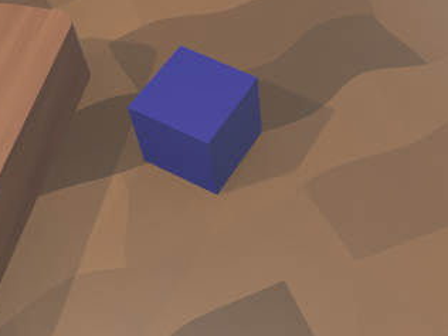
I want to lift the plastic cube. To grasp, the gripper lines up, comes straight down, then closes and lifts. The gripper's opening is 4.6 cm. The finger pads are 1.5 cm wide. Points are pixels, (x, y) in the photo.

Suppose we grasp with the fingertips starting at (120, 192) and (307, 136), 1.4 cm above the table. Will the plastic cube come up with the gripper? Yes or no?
No
